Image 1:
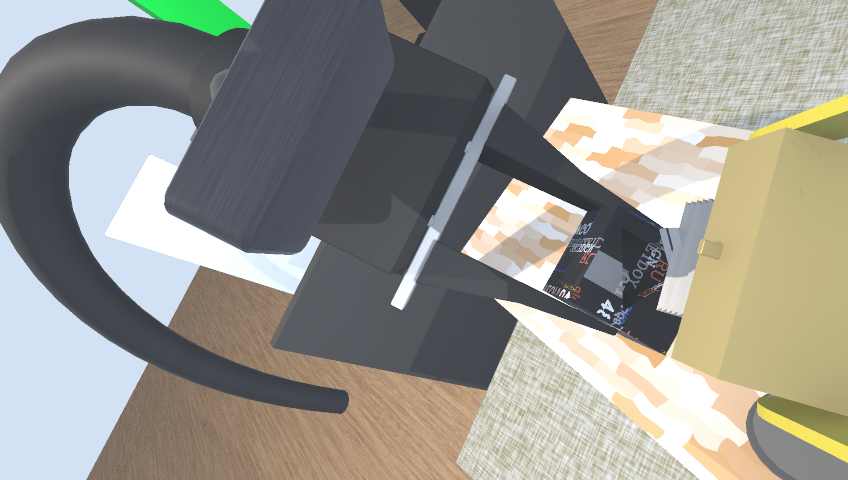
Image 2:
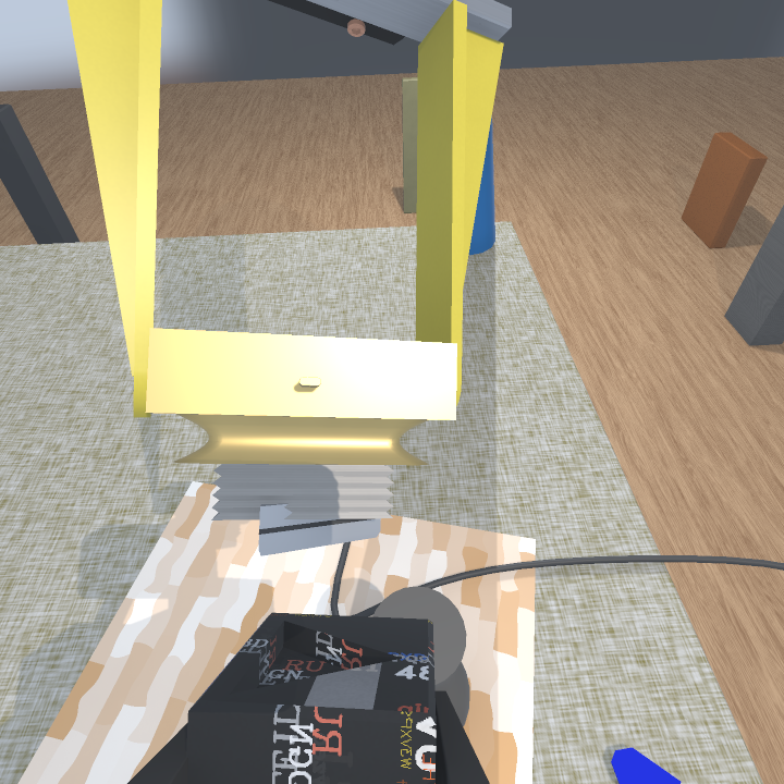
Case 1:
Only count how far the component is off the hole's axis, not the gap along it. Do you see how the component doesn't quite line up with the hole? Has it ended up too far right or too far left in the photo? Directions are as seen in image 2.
It's ended up too far left.
